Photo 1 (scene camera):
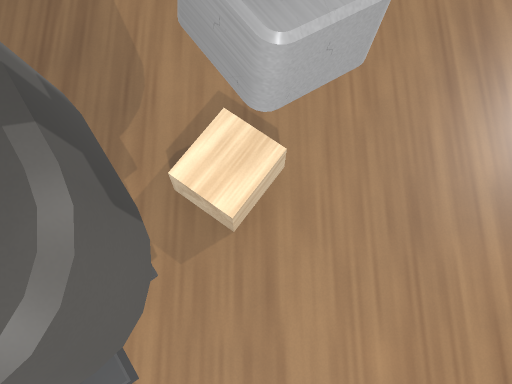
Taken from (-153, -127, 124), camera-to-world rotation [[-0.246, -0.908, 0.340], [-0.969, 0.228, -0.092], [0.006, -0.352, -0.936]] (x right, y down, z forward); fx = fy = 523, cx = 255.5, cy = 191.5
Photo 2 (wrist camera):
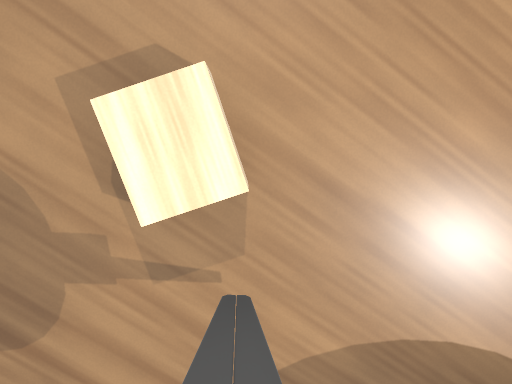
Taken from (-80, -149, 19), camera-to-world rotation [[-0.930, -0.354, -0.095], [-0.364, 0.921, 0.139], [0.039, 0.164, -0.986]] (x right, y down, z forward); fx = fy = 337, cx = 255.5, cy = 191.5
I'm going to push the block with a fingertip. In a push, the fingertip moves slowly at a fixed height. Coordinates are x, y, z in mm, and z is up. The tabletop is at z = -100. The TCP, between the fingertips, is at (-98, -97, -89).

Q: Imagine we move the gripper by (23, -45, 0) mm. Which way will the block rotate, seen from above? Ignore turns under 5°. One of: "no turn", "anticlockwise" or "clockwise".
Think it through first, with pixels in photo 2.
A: The push goes from (236, 298) to (217, 150).
In photo 2, it goes mostly up.
The center of mass is at (178, 145).
The push's line passes right of the center of mass.
Pushing up, right of the center of mass, turns it counterclockwise.
Answer: anticlockwise

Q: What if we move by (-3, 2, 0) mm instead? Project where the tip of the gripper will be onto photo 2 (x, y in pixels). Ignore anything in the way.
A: (243, 308)
